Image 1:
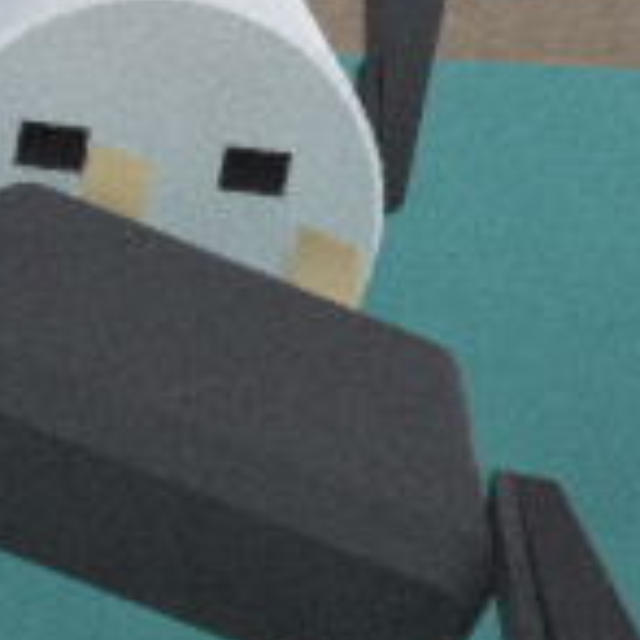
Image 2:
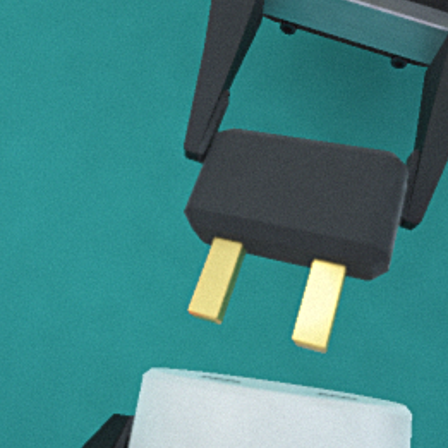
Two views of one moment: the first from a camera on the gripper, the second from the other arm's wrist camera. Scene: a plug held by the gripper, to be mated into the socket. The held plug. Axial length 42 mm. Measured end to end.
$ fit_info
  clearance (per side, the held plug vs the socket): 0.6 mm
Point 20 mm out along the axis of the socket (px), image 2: (291, 282)
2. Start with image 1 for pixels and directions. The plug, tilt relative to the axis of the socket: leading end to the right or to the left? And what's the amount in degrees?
11° right
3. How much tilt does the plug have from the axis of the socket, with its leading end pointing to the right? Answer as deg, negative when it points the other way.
+11
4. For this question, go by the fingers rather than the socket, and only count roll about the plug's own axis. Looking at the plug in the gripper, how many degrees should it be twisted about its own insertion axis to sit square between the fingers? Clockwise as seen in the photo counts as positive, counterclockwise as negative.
-17°
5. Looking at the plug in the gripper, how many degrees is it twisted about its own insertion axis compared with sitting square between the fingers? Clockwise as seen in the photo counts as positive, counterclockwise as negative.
17°
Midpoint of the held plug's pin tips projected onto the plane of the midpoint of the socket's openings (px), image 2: (247, 383)
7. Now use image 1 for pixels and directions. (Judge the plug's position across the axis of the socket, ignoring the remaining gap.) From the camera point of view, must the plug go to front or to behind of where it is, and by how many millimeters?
To front, 2 mm
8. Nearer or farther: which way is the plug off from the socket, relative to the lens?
Farther
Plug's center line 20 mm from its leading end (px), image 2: (283, 240)
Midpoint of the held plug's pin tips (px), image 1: (217, 207)
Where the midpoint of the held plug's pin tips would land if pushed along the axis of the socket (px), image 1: (207, 166)
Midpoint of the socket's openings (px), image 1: (154, 159)
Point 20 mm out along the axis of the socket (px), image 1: (169, 256)
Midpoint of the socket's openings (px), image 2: (278, 387)
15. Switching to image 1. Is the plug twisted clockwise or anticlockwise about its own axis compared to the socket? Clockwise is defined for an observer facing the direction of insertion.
Clockwise
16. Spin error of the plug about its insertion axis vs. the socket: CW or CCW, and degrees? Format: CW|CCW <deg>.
CW 12
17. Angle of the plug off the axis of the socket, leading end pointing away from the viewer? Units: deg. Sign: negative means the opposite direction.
-3
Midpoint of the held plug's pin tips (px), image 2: (254, 332)
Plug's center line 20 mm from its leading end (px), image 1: (204, 340)
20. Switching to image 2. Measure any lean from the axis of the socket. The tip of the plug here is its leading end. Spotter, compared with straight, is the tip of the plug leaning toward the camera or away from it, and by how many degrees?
Toward the camera, 7°
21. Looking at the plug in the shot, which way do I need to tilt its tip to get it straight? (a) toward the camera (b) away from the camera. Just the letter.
b
